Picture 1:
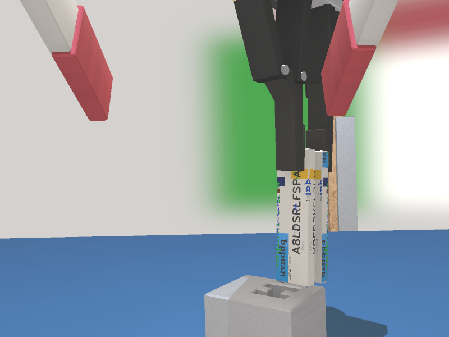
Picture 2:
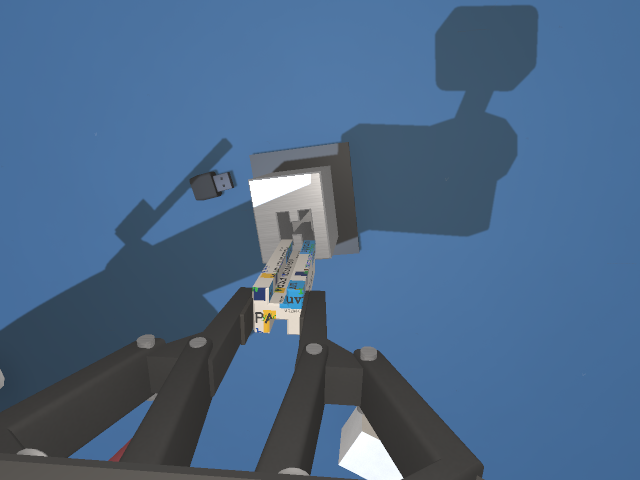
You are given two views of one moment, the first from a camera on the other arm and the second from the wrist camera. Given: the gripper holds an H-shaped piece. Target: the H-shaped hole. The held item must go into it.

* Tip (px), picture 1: (301, 281)
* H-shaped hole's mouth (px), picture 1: (276, 290)
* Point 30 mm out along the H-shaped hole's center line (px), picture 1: (274, 235)
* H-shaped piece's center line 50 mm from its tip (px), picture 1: (302, 186)
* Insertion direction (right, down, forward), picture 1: [0.03, 1.00, 0.02]
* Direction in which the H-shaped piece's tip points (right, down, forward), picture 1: [-0.02, 1.00, -0.04]
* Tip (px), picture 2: (298, 255)
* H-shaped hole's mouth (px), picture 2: (295, 228)
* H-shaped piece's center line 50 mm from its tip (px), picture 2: (285, 291)
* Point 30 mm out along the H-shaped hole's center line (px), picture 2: (283, 242)
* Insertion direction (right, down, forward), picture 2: [0.14, -0.27, 0.95]
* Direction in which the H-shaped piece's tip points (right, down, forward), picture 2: [0.06, -0.27, 0.96]
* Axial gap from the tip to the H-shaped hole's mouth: 0.65 cm
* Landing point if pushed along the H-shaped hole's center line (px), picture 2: (300, 252)
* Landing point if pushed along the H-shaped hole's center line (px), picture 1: (302, 293)
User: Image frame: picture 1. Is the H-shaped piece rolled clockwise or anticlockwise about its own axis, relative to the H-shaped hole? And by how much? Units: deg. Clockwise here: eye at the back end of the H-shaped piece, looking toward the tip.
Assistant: Clockwise, 8.7°
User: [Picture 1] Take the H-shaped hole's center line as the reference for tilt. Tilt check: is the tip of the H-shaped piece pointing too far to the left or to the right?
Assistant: left
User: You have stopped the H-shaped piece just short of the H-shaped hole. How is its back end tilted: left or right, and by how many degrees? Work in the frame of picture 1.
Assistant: Right, 2.3°
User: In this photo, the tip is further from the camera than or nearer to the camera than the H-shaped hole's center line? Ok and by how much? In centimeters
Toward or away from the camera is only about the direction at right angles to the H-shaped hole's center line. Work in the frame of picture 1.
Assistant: Nearer, 0.58 cm
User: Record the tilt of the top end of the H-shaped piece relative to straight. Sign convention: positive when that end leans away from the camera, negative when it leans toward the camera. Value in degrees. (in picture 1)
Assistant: 4.0°
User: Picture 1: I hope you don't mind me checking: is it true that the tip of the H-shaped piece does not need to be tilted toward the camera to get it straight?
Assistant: Yes
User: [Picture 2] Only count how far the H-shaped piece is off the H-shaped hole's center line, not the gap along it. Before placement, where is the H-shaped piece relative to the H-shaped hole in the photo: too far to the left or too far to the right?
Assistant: It's too far to the right.
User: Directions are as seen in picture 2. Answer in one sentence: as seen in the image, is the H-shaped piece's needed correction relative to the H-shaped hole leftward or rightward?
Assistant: Its needed correction is leftward.
